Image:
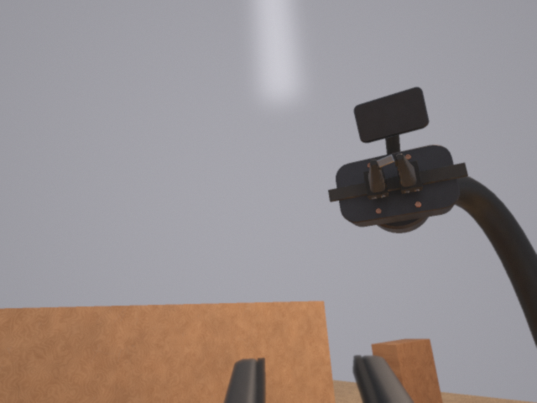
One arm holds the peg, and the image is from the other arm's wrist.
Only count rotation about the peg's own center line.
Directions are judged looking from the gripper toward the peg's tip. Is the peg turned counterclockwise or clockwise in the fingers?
clockwise
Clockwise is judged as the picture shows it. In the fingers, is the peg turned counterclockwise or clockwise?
counterclockwise
